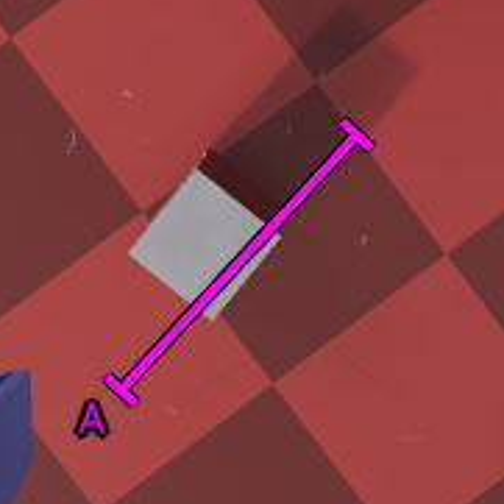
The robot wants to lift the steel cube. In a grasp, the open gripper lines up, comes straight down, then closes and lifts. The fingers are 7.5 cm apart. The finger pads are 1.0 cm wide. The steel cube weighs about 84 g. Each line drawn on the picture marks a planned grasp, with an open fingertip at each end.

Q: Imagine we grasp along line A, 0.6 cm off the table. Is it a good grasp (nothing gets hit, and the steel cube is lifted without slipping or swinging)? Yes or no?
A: Yes
